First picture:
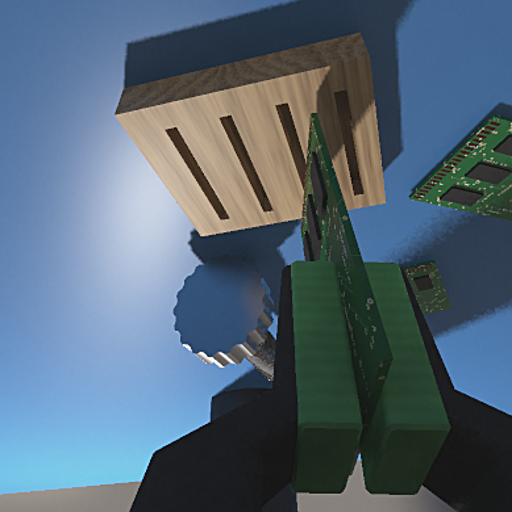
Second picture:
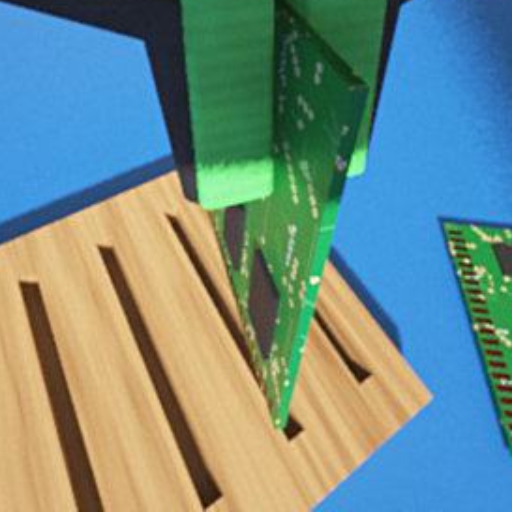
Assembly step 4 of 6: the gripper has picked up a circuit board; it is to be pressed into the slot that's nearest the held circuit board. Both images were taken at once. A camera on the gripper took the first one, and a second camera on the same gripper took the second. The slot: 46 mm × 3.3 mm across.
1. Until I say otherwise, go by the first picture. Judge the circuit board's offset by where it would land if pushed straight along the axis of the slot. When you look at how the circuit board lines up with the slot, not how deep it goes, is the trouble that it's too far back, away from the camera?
Yes

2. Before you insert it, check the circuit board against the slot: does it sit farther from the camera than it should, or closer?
Farther

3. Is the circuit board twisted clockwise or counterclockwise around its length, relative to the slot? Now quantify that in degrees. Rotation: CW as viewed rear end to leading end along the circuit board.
16° clockwise

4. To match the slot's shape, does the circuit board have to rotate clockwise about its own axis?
no

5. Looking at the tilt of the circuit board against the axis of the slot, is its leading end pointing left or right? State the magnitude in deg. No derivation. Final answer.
3° left

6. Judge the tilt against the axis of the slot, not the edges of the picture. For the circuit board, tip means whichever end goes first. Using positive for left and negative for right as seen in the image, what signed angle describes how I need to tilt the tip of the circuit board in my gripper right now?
-3°

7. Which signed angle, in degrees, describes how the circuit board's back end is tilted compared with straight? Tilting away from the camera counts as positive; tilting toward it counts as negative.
-9°

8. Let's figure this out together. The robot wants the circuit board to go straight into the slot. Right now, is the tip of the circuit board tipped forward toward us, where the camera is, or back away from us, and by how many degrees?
Back away from us, 9 degrees.

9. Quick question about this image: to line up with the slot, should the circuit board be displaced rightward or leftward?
It should be displaced leftward.

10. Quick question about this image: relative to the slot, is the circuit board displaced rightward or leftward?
It's displaced rightward.

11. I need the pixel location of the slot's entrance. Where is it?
(299, 159)

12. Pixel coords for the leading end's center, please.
(307, 177)

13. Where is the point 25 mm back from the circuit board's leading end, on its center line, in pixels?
(325, 253)

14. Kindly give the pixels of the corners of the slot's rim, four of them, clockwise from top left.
(275, 105), (287, 102), (318, 202), (308, 204)

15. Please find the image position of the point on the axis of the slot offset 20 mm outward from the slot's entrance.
(307, 220)

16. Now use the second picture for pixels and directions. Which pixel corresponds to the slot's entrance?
(222, 303)

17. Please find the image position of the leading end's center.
(234, 288)

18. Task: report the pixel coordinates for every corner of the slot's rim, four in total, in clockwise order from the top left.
(163, 212), (176, 205), (305, 429), (288, 442)

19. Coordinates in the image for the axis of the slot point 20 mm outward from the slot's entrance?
(230, 249)

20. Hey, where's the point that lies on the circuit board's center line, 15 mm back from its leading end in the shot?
(240, 232)

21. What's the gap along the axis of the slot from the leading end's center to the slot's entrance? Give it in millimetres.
6.2 mm

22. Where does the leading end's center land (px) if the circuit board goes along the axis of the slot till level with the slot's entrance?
(232, 303)

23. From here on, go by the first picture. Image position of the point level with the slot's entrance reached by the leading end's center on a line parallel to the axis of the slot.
(305, 160)

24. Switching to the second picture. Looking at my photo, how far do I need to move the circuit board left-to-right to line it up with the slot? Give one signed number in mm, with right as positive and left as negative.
-1.7 mm

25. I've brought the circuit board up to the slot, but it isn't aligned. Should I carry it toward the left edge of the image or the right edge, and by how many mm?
The left edge, 1.7 mm
